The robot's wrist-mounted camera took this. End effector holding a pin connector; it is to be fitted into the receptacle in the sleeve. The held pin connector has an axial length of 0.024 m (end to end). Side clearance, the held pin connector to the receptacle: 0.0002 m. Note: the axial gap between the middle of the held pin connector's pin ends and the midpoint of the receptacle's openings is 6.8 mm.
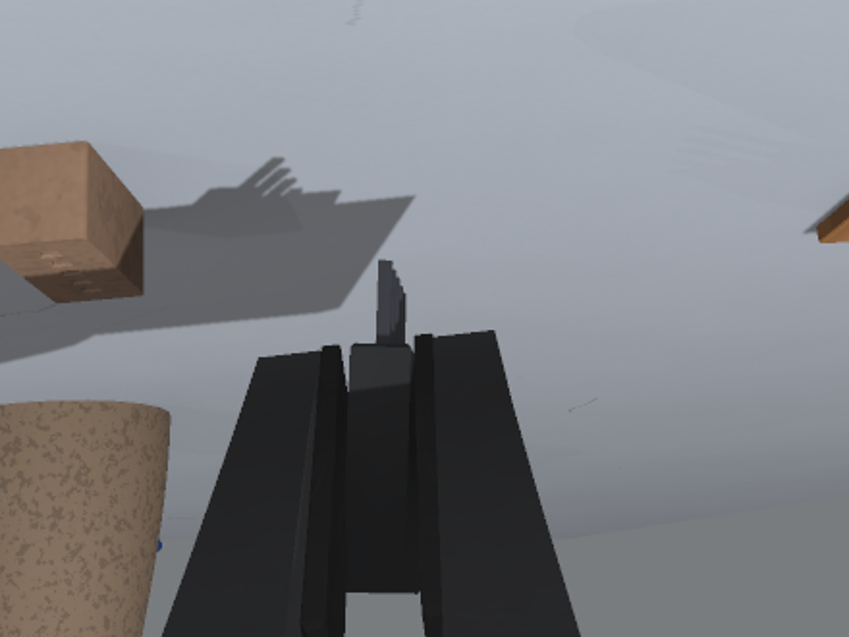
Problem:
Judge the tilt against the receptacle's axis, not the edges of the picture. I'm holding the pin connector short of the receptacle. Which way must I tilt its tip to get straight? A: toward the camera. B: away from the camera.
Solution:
B

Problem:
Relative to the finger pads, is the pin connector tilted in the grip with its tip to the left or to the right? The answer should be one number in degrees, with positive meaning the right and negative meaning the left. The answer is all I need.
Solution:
7

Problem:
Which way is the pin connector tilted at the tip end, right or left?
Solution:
Right

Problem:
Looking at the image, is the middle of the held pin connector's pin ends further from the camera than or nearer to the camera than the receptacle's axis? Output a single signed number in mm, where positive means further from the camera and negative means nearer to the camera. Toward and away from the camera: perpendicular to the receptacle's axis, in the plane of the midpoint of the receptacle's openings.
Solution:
-20.6

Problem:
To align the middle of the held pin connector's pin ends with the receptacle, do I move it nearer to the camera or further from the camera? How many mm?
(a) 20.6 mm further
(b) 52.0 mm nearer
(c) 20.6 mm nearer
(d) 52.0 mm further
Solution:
a
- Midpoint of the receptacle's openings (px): (70, 273)
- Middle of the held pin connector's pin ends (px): (393, 278)
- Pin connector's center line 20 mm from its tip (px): (385, 543)
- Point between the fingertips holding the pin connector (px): (382, 379)
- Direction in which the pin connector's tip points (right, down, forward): [0.02, -0.92, 0.38]
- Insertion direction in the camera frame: [-0.08, -0.90, 0.42]
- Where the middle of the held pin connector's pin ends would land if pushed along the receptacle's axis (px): (387, 196)
